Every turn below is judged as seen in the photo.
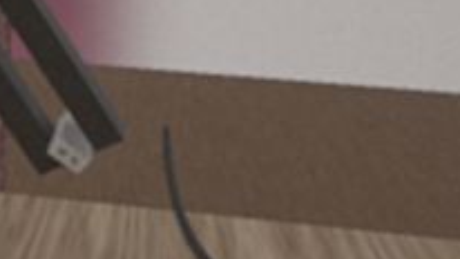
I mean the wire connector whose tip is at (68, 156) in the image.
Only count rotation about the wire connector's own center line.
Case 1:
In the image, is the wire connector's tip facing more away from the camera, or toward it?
toward
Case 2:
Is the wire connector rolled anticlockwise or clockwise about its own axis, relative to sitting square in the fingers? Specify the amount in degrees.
anticlockwise, 25°
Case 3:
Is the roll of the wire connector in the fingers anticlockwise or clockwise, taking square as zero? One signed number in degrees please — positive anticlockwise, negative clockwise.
25
